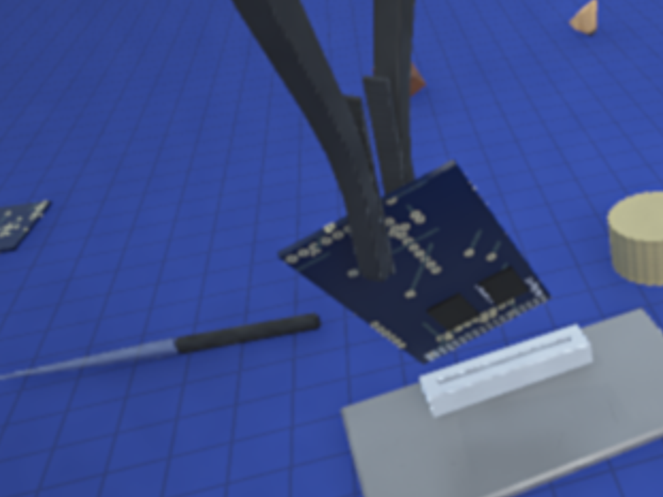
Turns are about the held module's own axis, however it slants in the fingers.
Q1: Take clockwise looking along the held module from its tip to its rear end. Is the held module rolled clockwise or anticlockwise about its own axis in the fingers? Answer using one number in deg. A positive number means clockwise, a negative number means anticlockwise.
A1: +30.2
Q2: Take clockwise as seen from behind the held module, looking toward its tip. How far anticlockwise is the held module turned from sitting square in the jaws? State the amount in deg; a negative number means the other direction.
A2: +30.2
